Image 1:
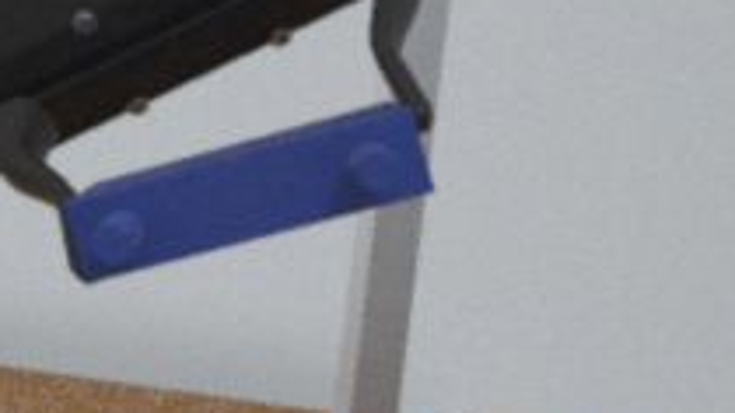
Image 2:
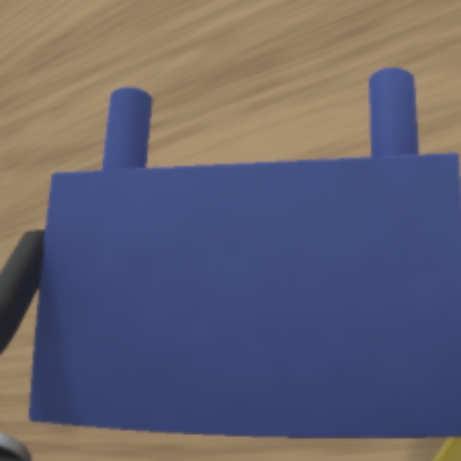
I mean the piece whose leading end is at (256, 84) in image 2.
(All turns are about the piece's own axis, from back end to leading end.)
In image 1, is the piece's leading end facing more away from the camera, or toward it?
toward
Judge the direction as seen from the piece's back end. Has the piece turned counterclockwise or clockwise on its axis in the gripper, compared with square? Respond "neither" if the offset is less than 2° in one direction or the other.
counterclockwise
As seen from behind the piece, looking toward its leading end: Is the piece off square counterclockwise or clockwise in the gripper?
counterclockwise
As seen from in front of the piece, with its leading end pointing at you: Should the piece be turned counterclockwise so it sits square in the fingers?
yes
